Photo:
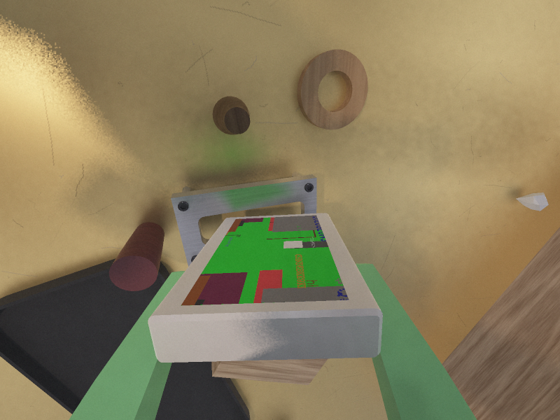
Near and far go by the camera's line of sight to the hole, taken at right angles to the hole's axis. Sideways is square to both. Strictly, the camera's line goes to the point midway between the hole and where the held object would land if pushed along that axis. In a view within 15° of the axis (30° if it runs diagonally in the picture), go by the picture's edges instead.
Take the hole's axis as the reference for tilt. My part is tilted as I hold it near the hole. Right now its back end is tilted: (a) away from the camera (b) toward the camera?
b
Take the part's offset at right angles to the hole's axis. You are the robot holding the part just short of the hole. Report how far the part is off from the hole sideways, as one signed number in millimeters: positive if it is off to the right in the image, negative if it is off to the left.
+11.5 mm
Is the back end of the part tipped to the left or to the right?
left
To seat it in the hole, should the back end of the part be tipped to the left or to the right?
right
